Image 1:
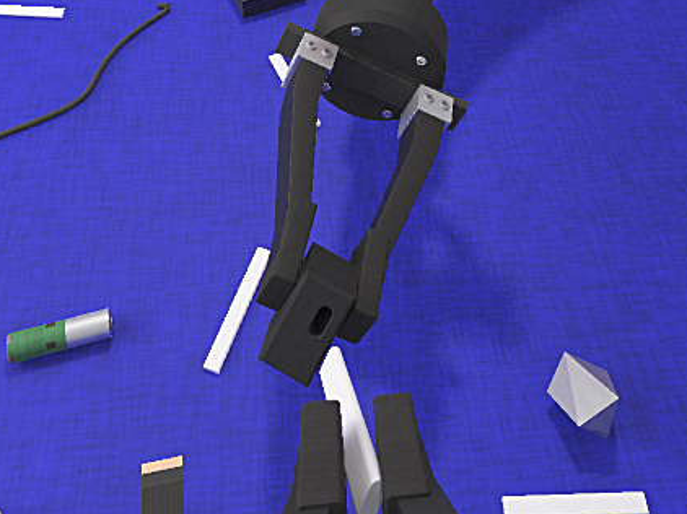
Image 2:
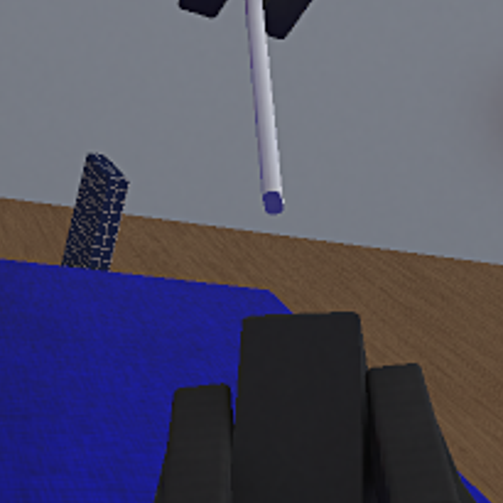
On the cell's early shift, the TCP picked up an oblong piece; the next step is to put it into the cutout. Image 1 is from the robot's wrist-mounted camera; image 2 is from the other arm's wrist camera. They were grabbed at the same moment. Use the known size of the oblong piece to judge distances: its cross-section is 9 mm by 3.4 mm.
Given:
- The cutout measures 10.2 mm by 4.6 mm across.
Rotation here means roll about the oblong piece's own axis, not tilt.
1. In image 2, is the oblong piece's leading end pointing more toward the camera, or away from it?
Toward
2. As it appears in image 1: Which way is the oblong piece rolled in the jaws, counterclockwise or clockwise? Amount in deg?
31.6° clockwise
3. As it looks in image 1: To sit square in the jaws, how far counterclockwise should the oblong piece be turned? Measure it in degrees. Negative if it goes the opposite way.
+31.6
